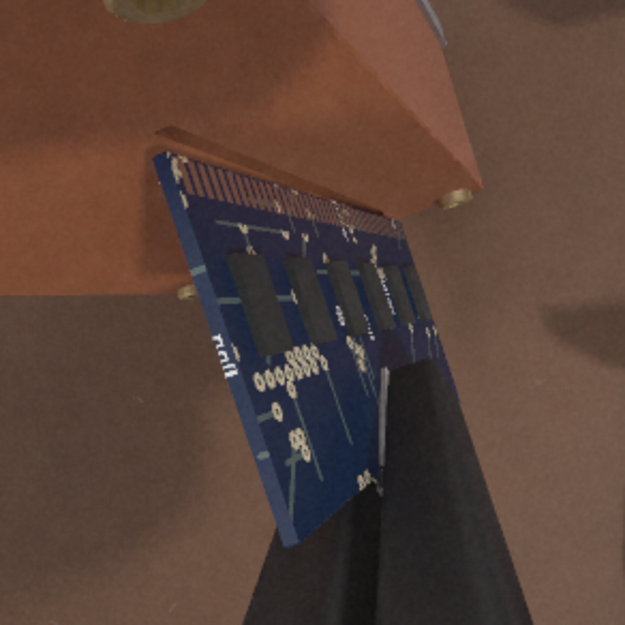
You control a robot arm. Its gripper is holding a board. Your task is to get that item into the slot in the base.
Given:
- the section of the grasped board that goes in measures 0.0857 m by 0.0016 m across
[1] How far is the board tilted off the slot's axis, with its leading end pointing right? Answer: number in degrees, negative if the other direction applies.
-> -2

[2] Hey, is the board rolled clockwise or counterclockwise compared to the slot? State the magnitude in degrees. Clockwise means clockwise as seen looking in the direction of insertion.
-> counterclockwise, 1°

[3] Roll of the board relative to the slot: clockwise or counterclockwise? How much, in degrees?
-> counterclockwise, 1°

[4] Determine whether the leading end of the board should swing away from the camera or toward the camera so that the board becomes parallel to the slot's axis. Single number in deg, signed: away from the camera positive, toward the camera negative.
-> 0
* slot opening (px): [317, 189]
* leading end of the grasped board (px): [321, 200]
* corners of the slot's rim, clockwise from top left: [161, 136], [180, 128], [392, 214], [382, 218]
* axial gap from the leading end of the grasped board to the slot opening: 0.17 cm
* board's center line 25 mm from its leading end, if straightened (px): [372, 366]
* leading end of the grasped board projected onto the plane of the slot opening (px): [317, 189]
